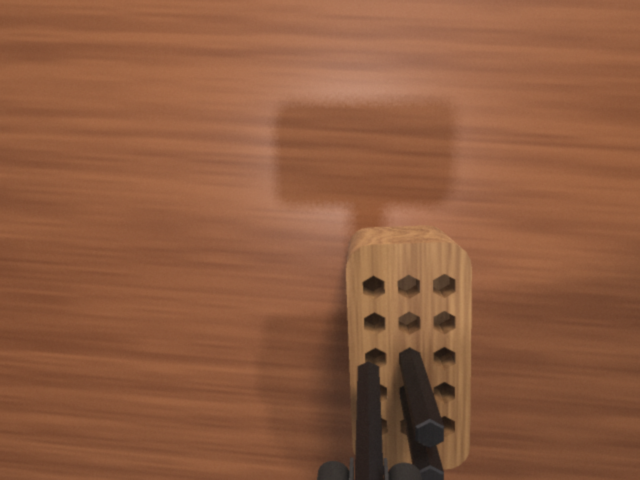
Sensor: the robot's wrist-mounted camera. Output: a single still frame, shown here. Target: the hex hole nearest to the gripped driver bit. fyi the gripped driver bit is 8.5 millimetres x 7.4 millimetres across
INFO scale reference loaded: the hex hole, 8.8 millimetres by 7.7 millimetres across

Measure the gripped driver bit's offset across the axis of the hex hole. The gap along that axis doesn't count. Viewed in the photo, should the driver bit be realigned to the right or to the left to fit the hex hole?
Right

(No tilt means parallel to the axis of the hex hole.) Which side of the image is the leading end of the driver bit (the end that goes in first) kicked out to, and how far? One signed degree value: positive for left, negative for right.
-2.2°

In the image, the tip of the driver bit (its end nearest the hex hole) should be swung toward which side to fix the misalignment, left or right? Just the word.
left

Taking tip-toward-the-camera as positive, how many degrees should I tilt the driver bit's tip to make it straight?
-14.2 degrees

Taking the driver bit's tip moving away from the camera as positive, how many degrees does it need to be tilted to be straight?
14.2°
